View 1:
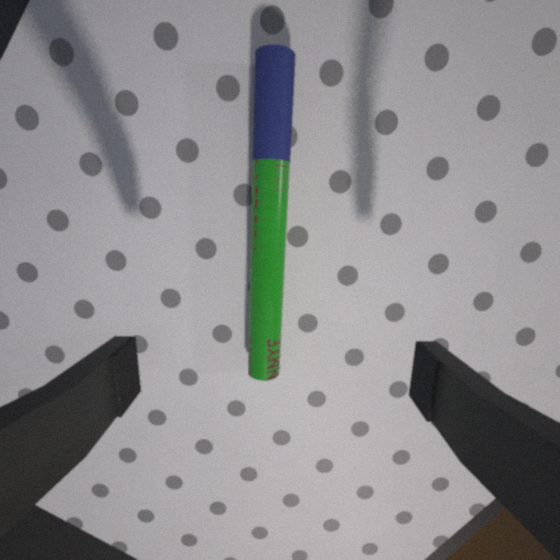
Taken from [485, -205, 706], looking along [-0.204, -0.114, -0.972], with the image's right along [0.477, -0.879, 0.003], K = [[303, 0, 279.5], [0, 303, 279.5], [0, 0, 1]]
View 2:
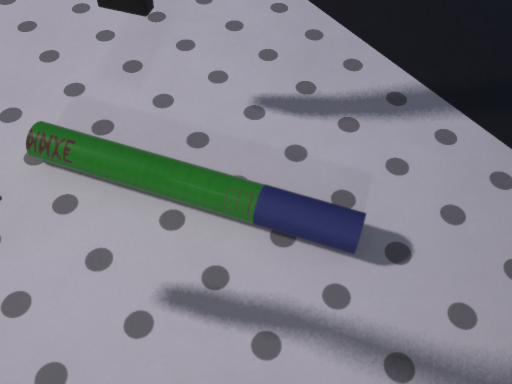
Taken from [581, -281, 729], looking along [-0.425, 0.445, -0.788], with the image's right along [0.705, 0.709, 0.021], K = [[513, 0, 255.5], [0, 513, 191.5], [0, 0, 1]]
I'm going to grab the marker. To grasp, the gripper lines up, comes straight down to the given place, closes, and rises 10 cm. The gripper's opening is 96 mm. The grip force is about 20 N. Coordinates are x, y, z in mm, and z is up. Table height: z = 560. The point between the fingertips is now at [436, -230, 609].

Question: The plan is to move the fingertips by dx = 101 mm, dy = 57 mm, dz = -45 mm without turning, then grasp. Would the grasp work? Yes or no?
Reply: Yes

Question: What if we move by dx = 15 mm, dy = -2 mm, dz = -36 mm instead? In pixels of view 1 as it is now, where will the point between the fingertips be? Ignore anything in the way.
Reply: [295, 302]

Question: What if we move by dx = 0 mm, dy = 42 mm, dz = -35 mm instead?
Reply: [194, 286]
